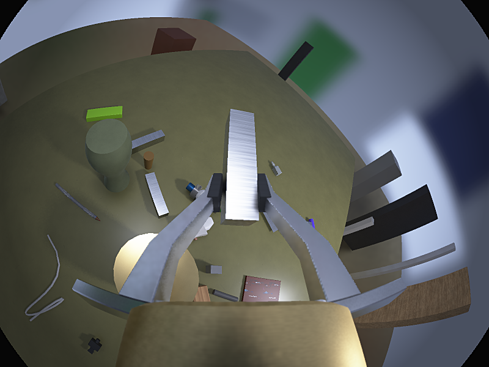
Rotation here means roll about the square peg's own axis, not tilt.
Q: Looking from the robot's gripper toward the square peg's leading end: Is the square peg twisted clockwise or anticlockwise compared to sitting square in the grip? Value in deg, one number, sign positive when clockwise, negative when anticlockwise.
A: 15
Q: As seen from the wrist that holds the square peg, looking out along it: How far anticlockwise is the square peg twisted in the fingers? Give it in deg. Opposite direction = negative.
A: -15
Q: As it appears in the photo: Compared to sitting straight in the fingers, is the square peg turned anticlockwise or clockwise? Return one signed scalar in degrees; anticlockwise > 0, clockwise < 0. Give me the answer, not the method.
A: -15
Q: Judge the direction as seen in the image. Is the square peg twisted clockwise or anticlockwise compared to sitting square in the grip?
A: Clockwise
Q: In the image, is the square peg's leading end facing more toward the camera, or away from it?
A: Away
